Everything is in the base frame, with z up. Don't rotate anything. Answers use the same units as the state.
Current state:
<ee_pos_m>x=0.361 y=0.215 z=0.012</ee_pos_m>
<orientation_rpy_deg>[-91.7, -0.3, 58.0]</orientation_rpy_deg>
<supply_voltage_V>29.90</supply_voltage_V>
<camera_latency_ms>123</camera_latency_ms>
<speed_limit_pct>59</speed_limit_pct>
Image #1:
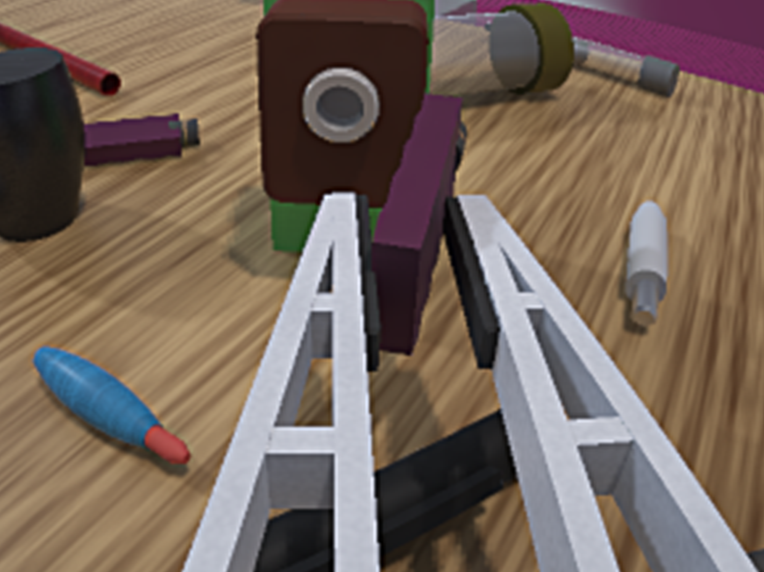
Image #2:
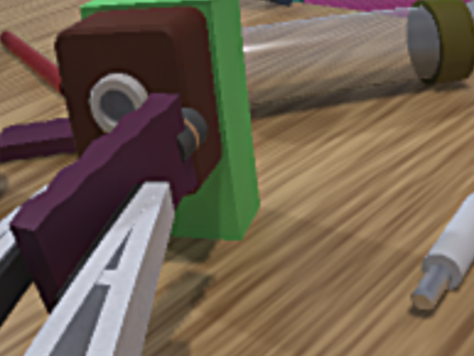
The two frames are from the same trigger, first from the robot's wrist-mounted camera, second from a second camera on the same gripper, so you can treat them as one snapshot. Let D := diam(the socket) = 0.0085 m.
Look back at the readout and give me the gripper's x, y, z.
x=0.361 y=0.215 z=0.012
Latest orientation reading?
[-91.7, -0.3, 58.0]
